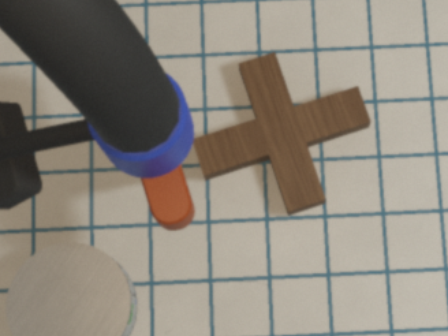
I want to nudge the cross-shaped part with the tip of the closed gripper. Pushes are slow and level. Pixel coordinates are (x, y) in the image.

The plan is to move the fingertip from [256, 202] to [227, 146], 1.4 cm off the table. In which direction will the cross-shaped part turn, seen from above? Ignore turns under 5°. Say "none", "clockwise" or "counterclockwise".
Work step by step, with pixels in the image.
In the image, it goes mostly up.
The center of mass is at [281, 133].
The push's line passes left of the center of mass.
Pushing up, left of the center of mass, turns it clockwise.
Answer: clockwise
